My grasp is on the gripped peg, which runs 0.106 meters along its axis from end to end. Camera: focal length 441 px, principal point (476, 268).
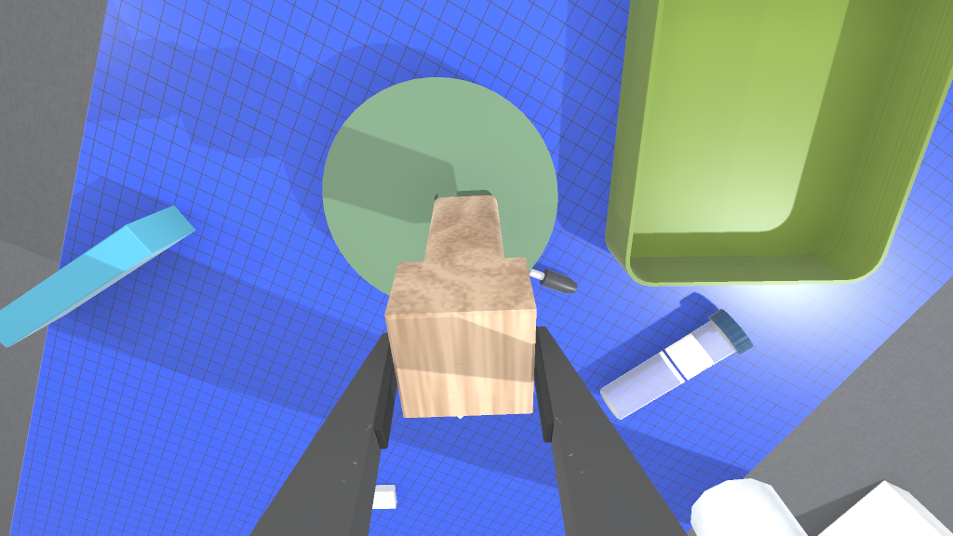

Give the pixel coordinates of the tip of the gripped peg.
(466, 225)

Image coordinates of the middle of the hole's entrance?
(464, 219)

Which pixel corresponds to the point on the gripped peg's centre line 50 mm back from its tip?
(466, 276)

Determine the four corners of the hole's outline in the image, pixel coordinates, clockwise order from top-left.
(433, 192), (492, 189), (493, 244), (438, 247)

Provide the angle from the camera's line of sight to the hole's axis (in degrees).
17 deg

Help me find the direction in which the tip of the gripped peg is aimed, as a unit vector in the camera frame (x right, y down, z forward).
[-0.01, -0.52, 0.85]

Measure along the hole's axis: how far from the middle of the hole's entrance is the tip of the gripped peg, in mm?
25.1 mm

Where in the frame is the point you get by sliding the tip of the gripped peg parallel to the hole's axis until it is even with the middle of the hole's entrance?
(467, 212)

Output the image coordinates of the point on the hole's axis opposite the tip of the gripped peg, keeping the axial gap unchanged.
(463, 232)

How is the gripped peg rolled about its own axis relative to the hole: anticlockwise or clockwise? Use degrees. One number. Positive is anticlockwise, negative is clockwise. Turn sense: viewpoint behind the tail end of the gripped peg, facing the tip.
0

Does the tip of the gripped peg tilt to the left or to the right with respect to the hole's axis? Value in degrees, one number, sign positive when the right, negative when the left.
-1

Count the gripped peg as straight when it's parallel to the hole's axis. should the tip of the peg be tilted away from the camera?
yes

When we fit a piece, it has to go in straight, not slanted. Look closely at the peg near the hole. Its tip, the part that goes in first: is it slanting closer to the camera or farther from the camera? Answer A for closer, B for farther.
A

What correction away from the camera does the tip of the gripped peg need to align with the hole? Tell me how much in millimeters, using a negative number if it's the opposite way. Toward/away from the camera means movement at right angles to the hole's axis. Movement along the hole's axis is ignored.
4.2

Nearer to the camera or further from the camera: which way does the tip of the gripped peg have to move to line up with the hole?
further

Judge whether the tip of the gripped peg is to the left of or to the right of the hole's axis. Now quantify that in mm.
right, 1.5 mm

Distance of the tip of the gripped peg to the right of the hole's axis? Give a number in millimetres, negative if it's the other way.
1.5
